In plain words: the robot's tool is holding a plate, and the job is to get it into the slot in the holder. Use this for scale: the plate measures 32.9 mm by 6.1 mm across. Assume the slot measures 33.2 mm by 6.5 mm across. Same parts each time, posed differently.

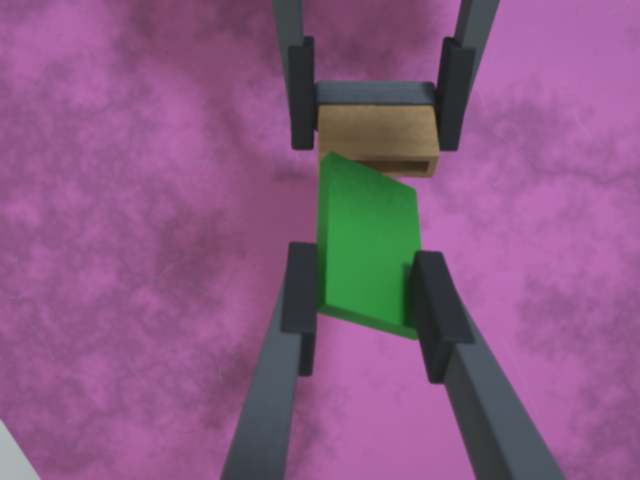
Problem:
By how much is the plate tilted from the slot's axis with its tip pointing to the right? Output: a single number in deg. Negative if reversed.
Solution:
0.6
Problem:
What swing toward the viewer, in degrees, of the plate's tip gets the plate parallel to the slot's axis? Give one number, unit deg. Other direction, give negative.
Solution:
3.5
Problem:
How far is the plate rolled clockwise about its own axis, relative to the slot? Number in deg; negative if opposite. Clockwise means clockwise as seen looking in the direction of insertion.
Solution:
31.1
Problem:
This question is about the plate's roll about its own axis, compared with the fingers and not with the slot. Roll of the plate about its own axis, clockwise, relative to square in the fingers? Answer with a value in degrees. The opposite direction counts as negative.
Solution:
26.8
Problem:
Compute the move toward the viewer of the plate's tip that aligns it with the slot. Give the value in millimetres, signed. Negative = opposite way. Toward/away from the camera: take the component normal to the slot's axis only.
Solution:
-3

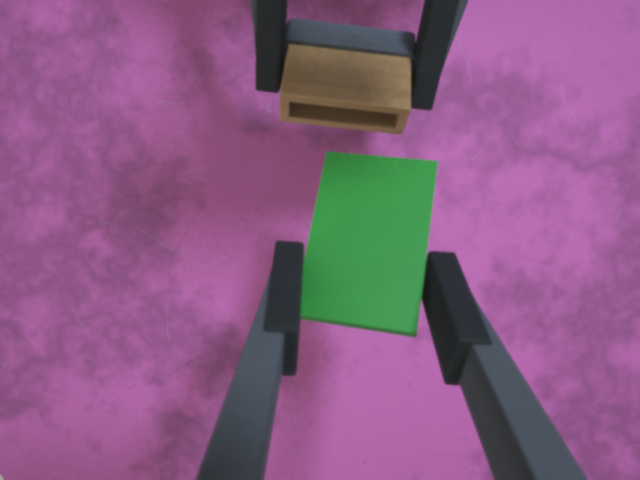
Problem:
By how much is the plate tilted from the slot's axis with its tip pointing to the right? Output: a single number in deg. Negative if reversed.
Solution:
6.0
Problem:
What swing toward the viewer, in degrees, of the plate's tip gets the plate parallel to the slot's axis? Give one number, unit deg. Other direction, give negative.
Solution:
-9.0
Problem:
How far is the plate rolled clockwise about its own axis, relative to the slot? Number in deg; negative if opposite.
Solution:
-11.7
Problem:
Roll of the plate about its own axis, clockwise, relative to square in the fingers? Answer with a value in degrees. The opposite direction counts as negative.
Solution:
-12.7
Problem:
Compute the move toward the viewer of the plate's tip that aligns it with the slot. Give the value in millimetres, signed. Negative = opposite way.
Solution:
6

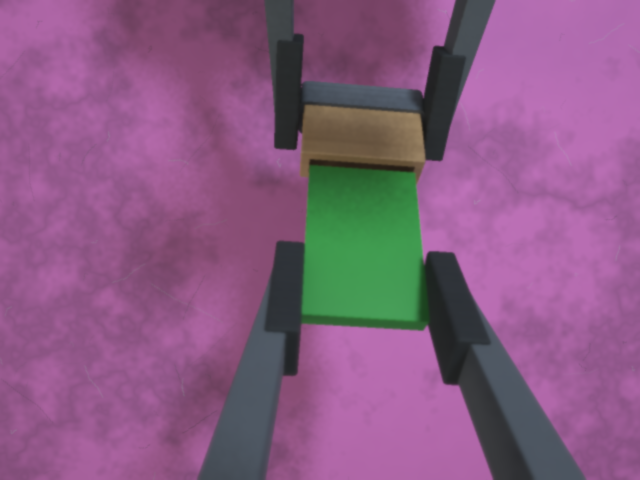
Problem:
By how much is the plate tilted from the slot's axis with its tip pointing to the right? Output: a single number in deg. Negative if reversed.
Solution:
-0.1
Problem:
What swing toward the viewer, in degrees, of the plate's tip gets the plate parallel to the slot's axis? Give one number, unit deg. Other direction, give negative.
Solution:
0.0
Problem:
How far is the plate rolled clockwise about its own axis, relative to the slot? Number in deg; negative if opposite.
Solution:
0.0
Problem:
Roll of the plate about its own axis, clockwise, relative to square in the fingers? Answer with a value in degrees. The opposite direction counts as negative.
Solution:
0.0
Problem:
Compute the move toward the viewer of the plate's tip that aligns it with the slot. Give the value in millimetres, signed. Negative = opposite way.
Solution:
0

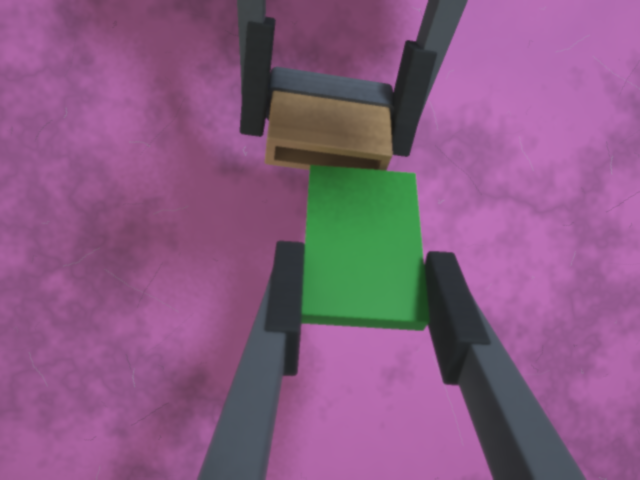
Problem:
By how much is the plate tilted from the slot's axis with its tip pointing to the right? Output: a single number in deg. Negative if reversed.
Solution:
0.1
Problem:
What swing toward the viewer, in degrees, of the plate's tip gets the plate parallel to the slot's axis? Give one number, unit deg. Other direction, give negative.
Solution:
0.0
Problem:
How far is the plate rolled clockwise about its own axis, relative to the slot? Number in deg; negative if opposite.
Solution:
-4.8
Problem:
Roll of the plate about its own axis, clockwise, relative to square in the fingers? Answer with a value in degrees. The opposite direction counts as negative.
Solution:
0.0
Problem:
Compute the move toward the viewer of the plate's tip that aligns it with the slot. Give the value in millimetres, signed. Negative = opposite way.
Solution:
4

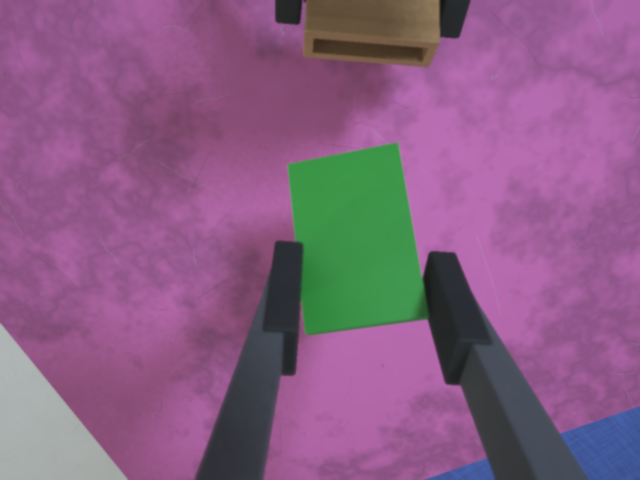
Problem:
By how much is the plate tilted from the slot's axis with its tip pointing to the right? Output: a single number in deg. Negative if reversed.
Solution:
-9.5
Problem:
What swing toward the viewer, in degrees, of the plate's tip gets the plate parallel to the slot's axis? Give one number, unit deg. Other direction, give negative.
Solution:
0.1
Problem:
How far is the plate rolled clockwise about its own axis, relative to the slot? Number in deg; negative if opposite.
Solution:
-15.2
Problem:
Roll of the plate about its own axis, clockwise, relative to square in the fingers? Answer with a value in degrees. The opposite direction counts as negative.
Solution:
-15.3
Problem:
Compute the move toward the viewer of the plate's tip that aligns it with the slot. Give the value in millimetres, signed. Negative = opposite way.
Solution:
10

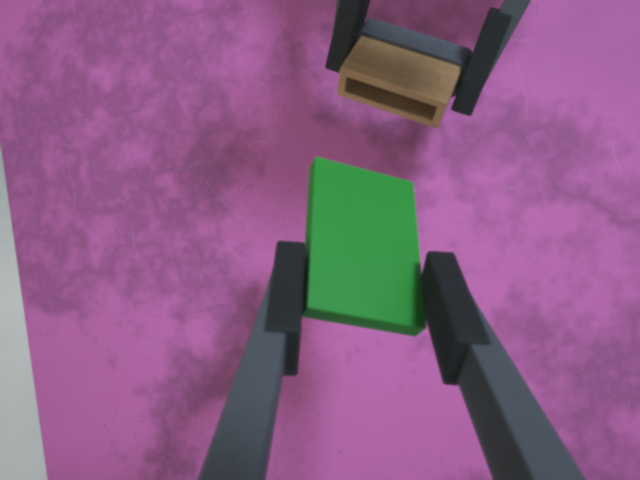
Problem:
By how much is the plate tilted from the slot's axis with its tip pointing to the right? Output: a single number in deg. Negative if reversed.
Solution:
-20.6
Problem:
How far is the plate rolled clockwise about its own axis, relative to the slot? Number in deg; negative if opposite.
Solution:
14.8
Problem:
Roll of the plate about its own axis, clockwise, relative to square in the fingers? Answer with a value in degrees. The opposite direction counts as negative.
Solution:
14.8
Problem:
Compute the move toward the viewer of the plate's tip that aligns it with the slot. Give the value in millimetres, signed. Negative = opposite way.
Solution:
2

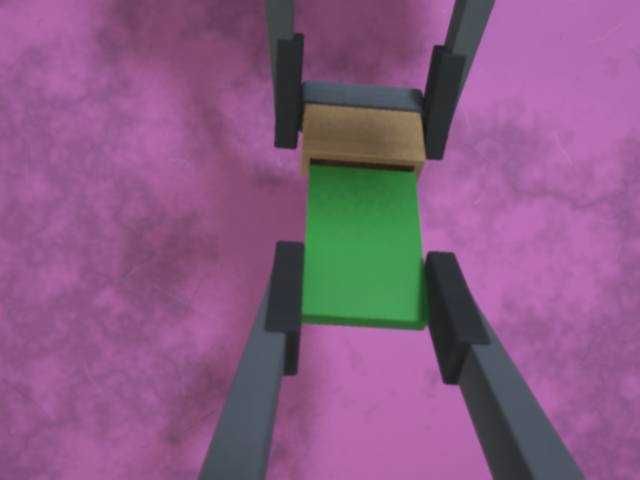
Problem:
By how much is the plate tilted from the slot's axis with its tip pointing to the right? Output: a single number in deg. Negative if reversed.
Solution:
0.0
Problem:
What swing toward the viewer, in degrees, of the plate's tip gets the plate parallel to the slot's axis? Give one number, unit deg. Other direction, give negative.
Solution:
0.0
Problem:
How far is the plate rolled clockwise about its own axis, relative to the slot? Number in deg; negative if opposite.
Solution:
0.0
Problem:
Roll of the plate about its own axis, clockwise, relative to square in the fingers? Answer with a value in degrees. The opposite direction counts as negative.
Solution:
0.0
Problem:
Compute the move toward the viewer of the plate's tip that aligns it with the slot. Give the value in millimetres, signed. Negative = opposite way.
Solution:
0

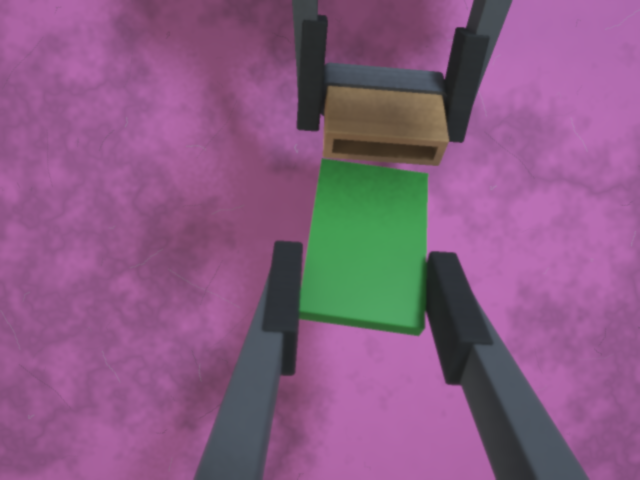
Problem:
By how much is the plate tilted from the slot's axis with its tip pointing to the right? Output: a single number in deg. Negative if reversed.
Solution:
5.6
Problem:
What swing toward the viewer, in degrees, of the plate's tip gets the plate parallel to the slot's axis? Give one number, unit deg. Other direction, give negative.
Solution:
-2.9
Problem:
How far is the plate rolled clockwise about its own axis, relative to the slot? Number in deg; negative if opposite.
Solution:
0.0
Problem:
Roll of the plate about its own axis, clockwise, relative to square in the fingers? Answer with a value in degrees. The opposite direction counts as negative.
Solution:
-0.2
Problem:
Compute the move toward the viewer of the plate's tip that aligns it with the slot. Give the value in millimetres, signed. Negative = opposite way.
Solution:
0
